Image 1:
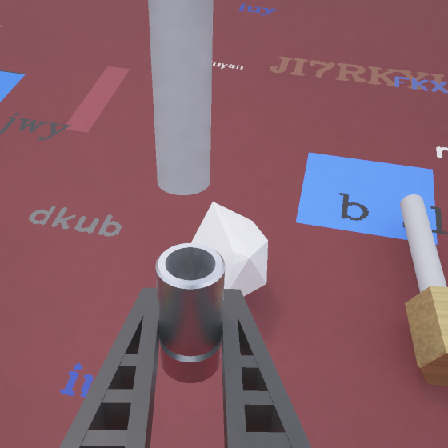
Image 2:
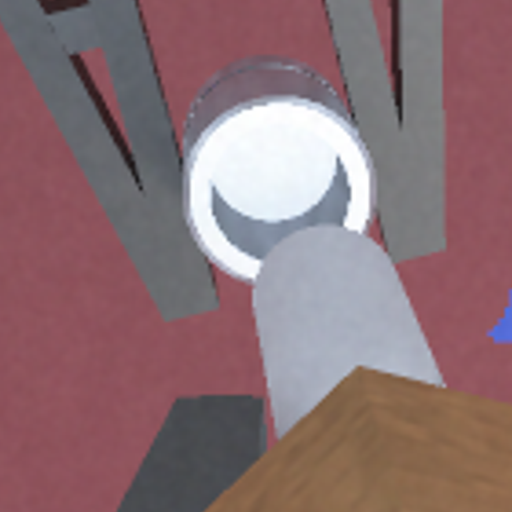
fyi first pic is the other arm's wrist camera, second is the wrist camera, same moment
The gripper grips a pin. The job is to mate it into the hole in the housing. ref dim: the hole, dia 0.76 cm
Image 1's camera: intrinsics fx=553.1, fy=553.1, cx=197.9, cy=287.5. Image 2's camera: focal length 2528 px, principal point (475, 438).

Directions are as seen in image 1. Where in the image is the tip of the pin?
(183, 181)
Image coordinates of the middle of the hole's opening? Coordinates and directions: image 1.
(190, 263)
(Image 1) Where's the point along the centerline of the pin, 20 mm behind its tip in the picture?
(181, 29)
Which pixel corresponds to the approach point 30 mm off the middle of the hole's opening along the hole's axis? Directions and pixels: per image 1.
(190, 60)
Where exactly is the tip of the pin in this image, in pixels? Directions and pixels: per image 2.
(326, 297)
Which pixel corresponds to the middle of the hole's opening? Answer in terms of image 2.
(280, 194)
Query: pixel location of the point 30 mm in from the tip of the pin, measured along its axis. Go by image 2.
(383, 483)
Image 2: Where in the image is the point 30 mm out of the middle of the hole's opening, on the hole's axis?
(304, 303)
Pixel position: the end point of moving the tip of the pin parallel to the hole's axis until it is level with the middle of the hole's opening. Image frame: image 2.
(315, 255)
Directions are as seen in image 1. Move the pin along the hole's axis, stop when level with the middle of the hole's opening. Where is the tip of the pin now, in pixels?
(184, 247)
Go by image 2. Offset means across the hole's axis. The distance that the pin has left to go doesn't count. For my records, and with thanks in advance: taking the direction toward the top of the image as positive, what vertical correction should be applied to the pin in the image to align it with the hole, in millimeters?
+3.3 mm
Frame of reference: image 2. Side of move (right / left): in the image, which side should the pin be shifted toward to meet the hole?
Left
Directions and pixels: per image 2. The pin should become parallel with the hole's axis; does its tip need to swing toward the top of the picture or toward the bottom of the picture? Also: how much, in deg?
down, 3°
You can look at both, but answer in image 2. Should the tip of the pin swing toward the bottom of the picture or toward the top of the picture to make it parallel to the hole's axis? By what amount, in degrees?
down, 3°
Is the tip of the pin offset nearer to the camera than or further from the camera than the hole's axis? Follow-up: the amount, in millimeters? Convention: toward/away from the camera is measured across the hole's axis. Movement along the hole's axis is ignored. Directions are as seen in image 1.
further, 3.7 mm
